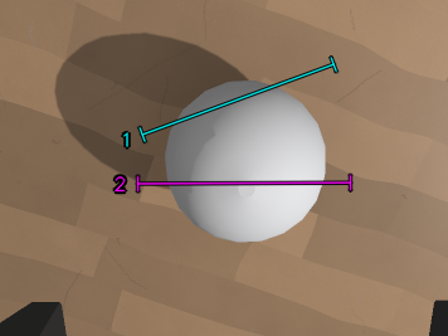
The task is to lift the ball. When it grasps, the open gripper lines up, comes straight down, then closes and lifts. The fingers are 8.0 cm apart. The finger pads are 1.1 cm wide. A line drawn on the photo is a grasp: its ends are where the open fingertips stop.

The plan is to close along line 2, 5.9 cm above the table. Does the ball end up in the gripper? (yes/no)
no
